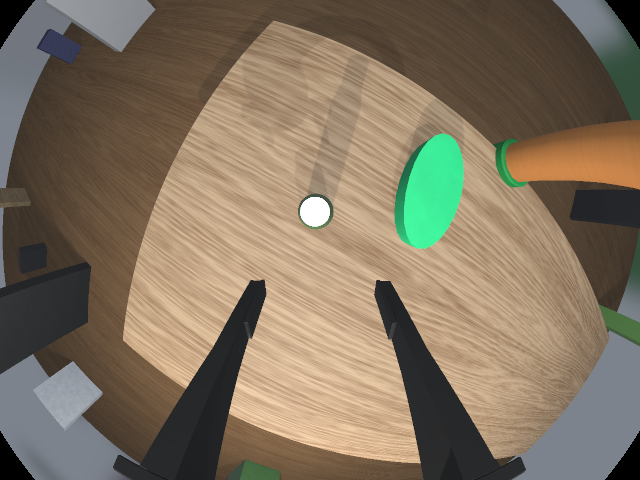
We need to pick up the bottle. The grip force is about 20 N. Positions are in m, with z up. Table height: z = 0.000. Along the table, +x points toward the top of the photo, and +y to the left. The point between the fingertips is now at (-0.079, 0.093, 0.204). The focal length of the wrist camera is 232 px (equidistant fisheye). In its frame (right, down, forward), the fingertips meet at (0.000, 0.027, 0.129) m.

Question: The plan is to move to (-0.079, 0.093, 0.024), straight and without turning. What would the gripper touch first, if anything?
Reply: Nothing
